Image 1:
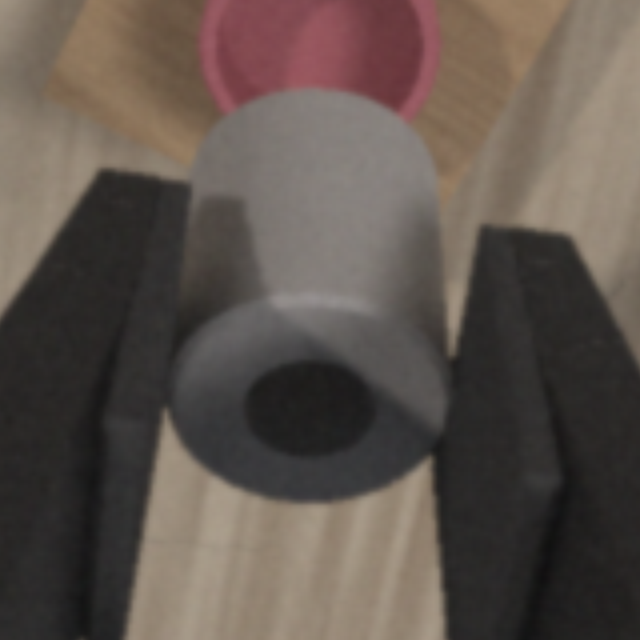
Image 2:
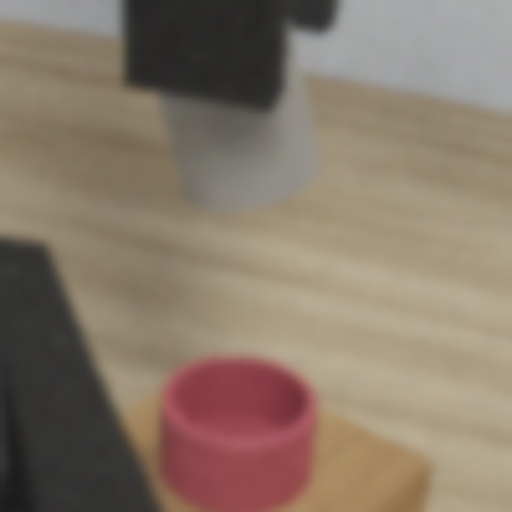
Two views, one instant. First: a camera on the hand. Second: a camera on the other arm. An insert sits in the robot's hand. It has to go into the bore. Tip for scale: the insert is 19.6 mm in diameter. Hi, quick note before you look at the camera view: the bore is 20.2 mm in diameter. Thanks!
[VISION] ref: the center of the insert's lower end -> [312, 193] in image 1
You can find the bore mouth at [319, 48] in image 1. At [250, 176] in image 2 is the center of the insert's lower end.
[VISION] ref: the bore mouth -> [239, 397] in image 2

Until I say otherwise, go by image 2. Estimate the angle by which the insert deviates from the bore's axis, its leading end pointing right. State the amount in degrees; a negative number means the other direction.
14

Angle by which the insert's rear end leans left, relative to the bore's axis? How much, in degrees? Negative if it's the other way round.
14
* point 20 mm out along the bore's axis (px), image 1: [316, 118]
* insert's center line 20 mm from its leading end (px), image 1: [310, 365]
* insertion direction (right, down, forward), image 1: [-0.03, -0.44, 0.90]
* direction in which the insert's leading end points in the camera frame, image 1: [-0.03, -0.65, 0.76]
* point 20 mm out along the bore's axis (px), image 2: [246, 282]
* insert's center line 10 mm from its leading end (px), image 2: [235, 110]
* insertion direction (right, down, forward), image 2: [0.03, 0.84, 0.55]
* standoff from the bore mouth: 36.8 mm
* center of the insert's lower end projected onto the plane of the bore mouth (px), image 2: [238, 397]
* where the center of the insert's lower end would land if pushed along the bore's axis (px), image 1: [319, 50]
